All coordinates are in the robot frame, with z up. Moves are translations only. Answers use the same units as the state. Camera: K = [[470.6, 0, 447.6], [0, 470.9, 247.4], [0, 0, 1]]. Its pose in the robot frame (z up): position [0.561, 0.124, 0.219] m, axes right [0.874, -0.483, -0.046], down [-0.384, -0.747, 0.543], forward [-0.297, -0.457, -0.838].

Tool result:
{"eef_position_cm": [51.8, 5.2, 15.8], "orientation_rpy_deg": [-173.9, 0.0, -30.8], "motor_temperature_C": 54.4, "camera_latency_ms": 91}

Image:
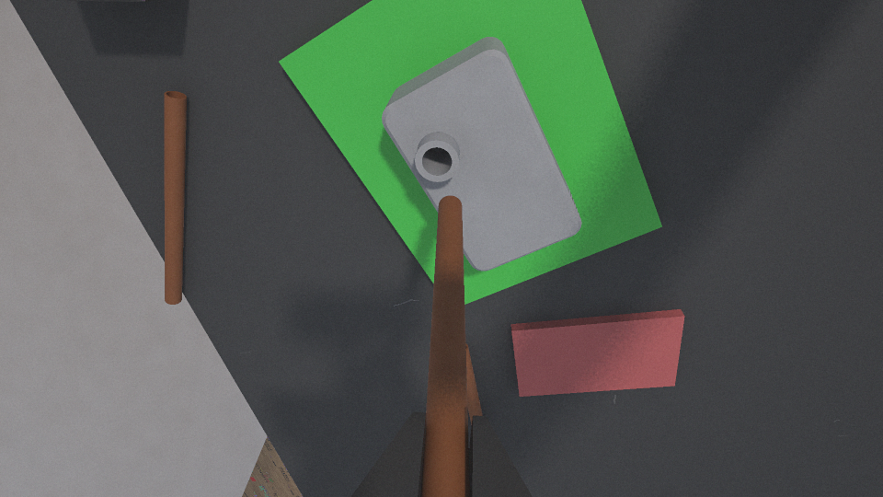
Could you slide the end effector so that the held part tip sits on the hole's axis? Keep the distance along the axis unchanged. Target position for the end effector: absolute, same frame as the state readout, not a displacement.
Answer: [52.0, 6.7, 15.8]
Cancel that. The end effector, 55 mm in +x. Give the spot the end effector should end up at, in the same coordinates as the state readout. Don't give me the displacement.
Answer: [57.3, 5.2, 15.8]
